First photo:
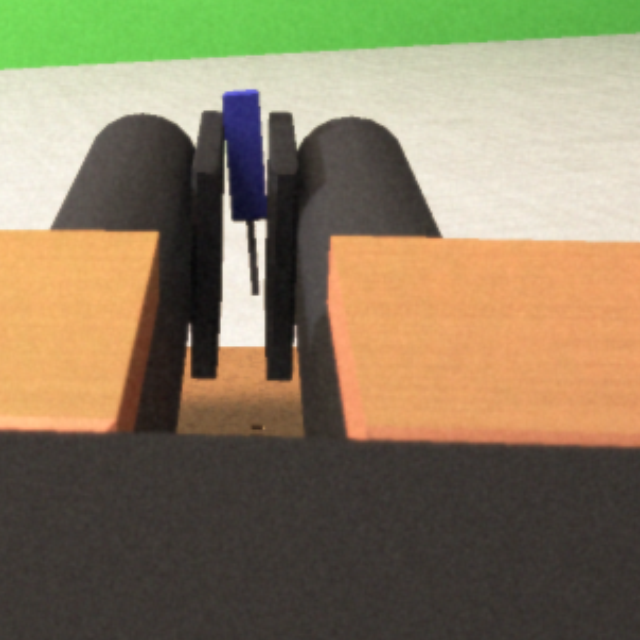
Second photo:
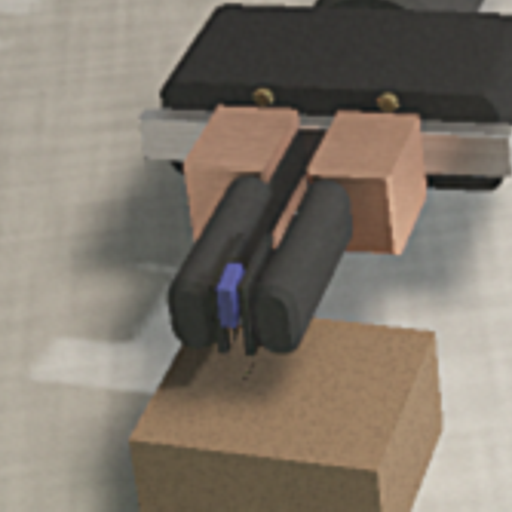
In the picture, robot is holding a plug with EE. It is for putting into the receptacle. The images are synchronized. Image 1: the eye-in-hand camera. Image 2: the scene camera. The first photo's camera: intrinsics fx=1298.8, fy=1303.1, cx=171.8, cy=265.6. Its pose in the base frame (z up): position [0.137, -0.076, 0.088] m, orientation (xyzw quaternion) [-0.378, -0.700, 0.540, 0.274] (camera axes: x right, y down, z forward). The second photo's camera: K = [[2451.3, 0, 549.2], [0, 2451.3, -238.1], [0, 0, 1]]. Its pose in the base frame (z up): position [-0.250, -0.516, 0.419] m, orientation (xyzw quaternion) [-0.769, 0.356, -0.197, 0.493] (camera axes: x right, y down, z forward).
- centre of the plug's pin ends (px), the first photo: (255, 290)
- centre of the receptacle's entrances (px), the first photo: (257, 436)
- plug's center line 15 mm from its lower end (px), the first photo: (244, 140)
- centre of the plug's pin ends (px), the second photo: (236, 337)
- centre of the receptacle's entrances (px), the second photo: (247, 371)
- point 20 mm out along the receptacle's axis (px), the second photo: (239, 304)
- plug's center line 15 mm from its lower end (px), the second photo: (231, 291)
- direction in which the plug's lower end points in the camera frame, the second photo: [0.01, 0.84, 0.55]
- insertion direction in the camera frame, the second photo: [0.05, 0.90, 0.44]
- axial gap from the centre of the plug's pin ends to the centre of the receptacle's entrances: 13.9 mm
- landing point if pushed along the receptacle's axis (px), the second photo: (242, 383)
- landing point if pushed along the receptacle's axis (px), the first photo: (256, 420)
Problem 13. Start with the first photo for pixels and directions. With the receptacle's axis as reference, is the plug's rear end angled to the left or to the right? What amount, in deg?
left, 3.7 degrees
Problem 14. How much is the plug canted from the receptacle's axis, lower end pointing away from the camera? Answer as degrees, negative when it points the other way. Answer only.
-6.9
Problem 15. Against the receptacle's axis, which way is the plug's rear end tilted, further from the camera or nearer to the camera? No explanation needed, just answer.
further
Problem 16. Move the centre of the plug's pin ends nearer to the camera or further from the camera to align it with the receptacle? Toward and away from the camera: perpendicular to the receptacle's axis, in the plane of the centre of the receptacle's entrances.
nearer
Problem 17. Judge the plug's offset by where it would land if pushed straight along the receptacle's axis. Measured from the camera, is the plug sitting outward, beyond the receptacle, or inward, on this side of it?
Outward
